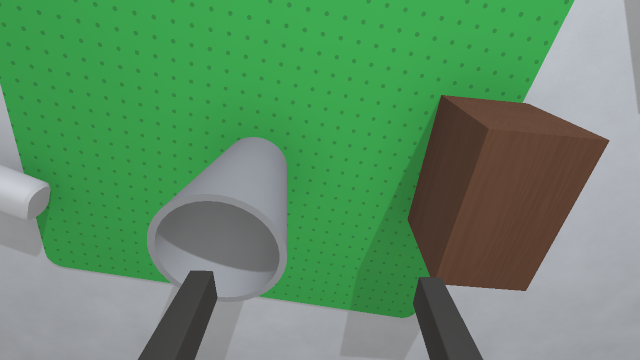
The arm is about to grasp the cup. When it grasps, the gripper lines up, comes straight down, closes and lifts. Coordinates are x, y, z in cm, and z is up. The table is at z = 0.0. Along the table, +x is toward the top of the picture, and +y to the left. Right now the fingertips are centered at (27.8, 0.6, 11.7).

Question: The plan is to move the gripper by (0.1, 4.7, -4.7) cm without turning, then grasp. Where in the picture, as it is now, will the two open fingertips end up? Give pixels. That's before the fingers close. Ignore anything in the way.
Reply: (153, 216) and (304, 220)

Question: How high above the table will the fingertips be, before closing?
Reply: 7.0 cm

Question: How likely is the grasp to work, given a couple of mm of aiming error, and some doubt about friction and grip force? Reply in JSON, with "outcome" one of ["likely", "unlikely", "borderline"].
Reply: {"outcome": "likely"}
